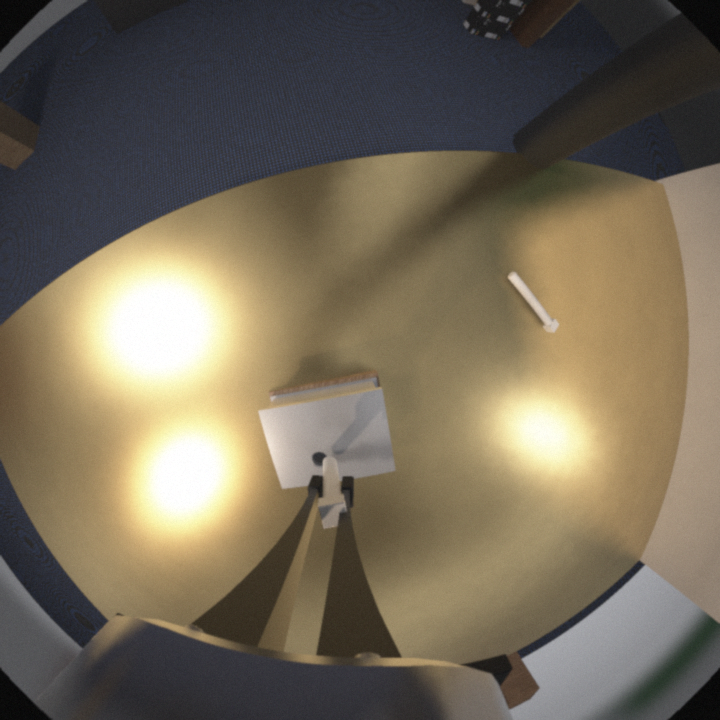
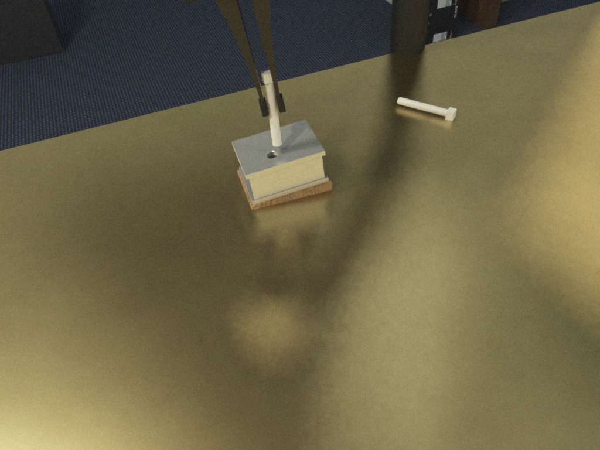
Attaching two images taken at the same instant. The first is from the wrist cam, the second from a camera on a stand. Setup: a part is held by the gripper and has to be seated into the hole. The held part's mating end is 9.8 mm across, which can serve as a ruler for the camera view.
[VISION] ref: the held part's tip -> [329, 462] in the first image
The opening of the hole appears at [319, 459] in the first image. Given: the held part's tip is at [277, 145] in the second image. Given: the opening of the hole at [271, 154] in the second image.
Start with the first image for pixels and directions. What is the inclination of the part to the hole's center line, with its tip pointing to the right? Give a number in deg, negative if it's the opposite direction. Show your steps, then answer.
Tip at [329, 462]
50 mm back along its center line: [331, 490]
If it were straight, that would be at [326, 503]
The difference has a component of 3.7 px to the right
At about 1.82 px/mm, that's 3.7 / 1.82 = 2.0 mm
Its back end leans asin(2.0 / 50) = 2° that way, so its tip points to the left
Answer: -2

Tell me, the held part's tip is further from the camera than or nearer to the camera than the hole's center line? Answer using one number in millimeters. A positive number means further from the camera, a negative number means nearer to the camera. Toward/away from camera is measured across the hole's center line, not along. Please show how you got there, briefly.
The first image: tip at [329, 462], hole at [319, 459]
The second image: tip at [277, 145], hole at [271, 154]
Let g be the gap along the axis, d the offset away from the first image's camera, and s the offset to the right in the first image
s ≈ 7.4 mm
In the first image it looks 0.8 mm out along the axis: 0.48 g + 0.88 d - 0.03 s = 0.8
In the second image it looks 8.2 mm out along the axis: 0.8 g - 0.59 d - 0.1 s = 8.2
Solving: g = 8.6 mm, d = -3.5 mm
Answer: -3.5

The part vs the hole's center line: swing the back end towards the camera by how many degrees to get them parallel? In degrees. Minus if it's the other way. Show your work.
If it were straight, the part would be seen about 29° from end-on
It's seen about 18° from end-on
Its back end leans 29 - 18 = 11° nearer to the camera, so its tip points further from the camera
Answer: -11

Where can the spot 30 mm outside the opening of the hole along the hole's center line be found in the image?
[316, 480]

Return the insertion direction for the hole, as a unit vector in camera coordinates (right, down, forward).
[-0.06, -0.15, 0.99]

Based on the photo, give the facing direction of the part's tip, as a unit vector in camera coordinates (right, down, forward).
[-0.12, 0.03, 0.99]

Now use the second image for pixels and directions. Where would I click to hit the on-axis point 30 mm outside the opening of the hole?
[266, 131]

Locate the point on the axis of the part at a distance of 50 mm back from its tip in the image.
[271, 101]

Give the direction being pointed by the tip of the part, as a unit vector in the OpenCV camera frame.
[0.08, 0.82, 0.56]

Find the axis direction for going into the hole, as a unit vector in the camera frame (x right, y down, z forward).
[0.12, 0.70, 0.70]

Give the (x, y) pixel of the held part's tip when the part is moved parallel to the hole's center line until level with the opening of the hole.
[278, 151]

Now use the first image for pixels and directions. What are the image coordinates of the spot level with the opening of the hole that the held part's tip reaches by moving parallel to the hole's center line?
[330, 456]
